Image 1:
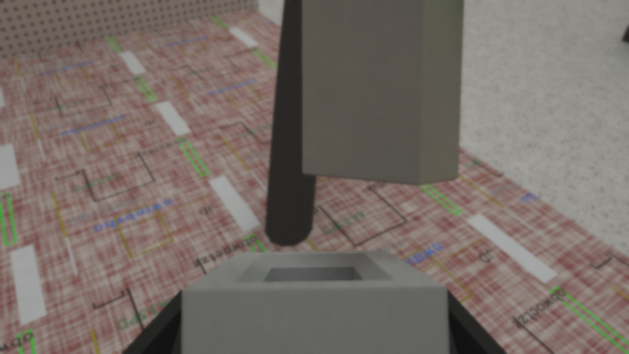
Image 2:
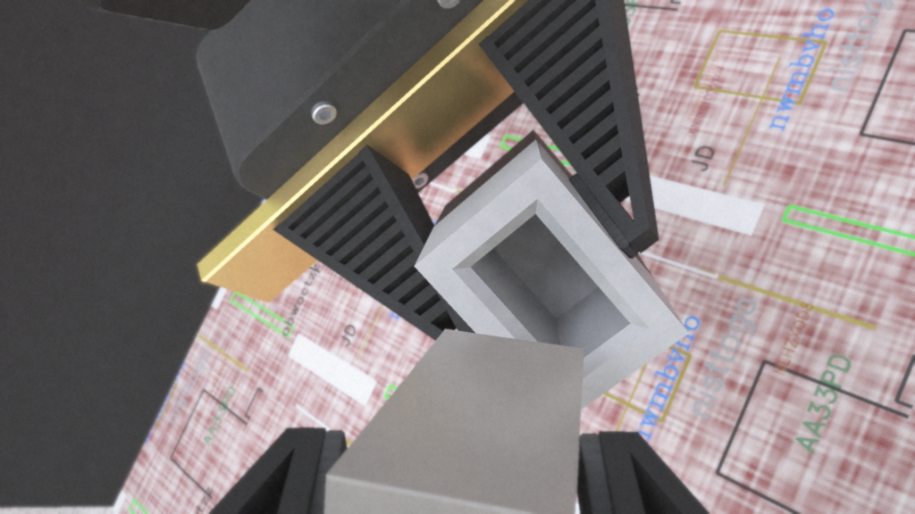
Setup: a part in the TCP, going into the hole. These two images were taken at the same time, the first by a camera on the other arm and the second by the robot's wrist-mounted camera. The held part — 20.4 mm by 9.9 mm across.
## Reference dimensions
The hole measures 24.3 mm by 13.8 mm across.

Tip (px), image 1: (376, 177)
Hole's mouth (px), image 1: (313, 264)
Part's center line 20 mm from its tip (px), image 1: (378, 34)
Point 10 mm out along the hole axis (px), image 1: (312, 193)
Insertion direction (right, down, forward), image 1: [0.01, 1.00, -0.06]
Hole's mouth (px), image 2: (551, 299)
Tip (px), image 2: (510, 370)
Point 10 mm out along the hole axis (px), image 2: (554, 322)
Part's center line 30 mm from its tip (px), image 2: (474, 464)
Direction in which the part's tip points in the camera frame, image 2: [0.20, -0.16, 0.97]
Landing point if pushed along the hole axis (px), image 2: (510, 337)
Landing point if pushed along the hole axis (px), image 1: (378, 262)
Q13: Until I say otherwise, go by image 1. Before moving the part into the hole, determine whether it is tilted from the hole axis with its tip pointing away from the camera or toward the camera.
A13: Away
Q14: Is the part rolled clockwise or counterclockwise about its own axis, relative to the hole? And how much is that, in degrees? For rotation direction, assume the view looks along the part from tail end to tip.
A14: Counterclockwise, 44°
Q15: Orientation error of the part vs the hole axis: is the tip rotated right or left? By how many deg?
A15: Left, 1°
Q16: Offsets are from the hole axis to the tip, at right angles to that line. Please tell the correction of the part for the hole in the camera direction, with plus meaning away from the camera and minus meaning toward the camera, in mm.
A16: -1.7 mm
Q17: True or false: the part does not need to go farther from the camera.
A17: True
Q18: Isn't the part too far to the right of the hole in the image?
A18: Yes
